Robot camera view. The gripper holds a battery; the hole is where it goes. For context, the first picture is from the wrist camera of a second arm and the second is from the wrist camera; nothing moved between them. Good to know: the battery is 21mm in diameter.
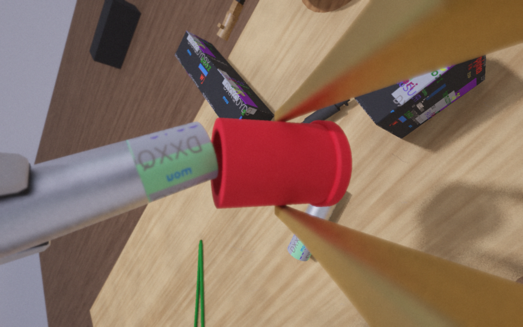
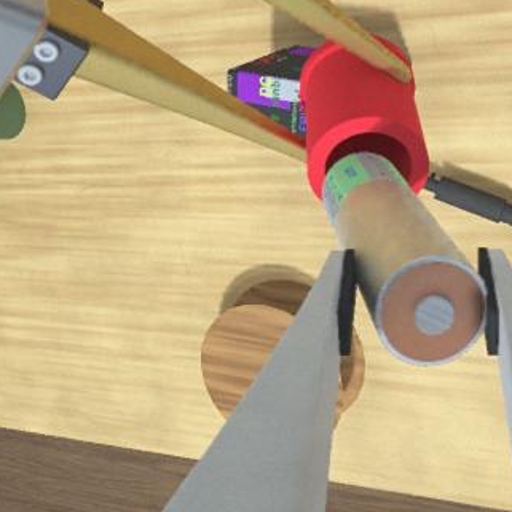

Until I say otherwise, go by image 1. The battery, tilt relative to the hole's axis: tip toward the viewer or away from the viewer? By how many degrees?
8° away
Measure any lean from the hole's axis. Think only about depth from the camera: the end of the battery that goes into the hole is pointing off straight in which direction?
Away from the camera
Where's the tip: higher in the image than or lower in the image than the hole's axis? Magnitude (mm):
5 mm higher
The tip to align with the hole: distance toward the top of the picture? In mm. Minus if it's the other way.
-5
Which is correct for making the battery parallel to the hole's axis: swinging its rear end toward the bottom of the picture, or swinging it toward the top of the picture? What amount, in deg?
19° up
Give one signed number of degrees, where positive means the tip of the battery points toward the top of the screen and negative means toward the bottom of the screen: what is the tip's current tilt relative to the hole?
19
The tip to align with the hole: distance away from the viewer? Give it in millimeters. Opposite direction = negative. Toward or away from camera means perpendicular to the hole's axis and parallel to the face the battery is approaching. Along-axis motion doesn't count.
-1
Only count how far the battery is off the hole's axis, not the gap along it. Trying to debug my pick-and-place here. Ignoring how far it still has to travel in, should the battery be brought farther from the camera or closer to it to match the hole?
Closer
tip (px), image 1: (206, 150)
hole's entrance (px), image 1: (216, 163)
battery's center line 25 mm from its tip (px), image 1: (131, 173)
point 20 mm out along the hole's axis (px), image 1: (156, 163)
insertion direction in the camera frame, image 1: [0.94, 0.00, 0.33]
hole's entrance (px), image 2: (368, 169)
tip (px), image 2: (361, 191)
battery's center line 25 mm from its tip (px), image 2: (381, 224)
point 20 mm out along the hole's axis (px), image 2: (375, 218)
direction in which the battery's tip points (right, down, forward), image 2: [-0.17, -0.18, 0.97]
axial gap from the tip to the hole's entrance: 4 mm
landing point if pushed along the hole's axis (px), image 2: (360, 183)
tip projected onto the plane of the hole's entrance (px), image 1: (216, 150)
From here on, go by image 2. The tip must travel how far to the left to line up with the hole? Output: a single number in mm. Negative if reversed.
-2
